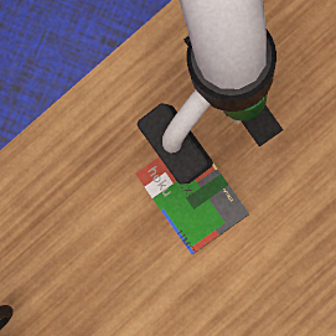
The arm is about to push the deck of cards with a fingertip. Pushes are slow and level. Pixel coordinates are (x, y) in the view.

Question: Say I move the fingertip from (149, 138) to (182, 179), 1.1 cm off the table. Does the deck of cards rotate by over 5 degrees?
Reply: No
